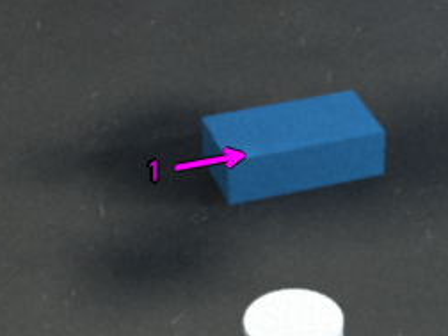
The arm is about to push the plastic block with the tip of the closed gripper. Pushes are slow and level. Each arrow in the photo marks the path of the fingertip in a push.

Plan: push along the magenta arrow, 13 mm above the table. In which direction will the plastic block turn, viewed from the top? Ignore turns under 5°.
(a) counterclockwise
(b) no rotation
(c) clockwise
b
